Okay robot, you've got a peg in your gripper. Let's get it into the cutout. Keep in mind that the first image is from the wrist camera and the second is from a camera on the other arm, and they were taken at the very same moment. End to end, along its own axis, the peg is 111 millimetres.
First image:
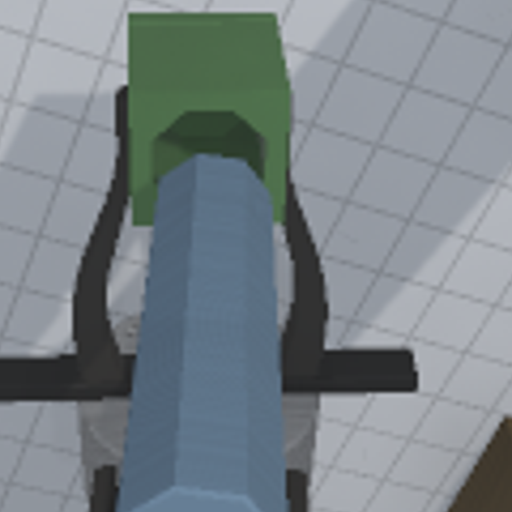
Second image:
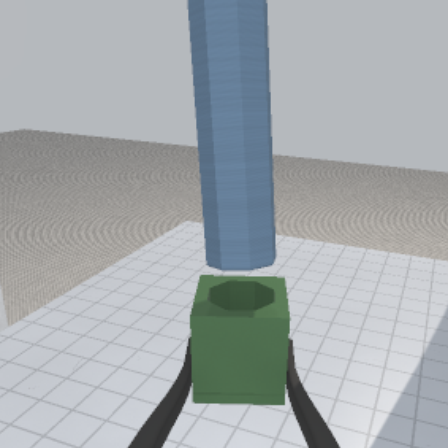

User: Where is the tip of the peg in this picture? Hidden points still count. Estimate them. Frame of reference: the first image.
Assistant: (212, 206)

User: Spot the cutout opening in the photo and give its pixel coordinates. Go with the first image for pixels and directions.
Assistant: (208, 160)

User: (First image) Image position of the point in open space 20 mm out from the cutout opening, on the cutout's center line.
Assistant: (214, 214)

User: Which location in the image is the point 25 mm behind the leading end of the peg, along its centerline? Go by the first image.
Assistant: (209, 263)

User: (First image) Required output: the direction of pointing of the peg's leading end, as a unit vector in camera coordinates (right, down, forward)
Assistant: [0.02, -0.48, 0.88]

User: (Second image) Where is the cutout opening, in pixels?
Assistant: (241, 294)

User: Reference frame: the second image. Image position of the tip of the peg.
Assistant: (241, 262)

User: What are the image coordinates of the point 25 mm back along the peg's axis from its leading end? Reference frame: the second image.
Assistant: (238, 189)

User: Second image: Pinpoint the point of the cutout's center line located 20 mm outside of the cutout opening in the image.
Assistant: (242, 242)

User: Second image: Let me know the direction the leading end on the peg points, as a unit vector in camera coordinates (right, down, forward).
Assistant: [0.05, 0.96, 0.26]

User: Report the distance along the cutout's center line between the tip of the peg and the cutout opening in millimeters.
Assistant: 13 mm

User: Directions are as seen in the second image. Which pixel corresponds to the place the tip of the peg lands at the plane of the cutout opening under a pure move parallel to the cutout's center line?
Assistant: (241, 297)

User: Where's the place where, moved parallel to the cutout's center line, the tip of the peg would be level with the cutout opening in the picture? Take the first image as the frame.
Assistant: (208, 170)

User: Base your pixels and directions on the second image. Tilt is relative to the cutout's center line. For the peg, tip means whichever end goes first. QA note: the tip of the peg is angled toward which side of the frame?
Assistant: Right

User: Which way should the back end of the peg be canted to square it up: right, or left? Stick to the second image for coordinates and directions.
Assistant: It should be canted right.

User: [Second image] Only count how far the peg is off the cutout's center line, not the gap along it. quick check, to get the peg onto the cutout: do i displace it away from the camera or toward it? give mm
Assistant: away from the camera, 2 mm

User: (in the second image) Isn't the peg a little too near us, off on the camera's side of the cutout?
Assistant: Yes

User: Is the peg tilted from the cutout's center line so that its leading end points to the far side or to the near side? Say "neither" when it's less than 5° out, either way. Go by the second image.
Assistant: near side
